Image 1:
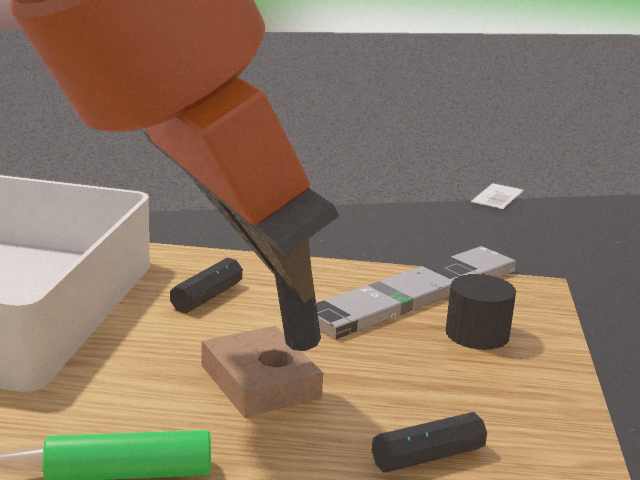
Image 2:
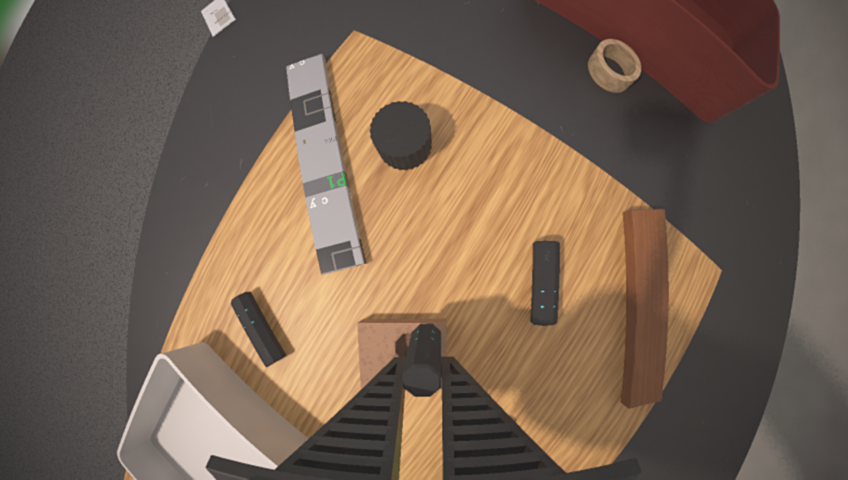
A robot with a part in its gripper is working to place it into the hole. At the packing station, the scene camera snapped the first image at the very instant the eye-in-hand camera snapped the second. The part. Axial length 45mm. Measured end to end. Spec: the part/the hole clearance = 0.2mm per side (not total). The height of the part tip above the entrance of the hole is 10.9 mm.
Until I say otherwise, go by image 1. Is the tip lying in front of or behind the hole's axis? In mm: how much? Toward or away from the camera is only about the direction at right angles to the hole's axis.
5 mm in front

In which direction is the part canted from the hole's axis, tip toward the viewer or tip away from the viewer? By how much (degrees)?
5 deg away

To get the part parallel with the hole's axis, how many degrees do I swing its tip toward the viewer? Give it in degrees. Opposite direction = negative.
+5

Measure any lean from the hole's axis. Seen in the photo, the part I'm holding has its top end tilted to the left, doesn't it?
Yes

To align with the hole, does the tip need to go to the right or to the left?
left

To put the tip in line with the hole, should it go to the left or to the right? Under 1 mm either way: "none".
left
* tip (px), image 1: [303, 342]
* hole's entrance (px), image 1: [275, 358]
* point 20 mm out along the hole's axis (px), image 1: [277, 317]
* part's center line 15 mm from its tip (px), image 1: [299, 313]
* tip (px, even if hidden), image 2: [426, 336]
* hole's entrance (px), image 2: [409, 347]
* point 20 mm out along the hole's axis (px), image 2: [405, 357]
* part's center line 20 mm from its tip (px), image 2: [424, 353]
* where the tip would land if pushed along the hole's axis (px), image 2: [427, 332]
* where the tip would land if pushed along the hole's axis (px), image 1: [302, 364]

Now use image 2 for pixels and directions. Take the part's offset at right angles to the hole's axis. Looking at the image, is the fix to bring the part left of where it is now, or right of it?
The fix is to bring it left.

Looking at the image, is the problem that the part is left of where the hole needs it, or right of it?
It's right of it.

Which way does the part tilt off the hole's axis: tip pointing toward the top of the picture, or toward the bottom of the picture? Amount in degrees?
11 deg up

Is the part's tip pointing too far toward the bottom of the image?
No
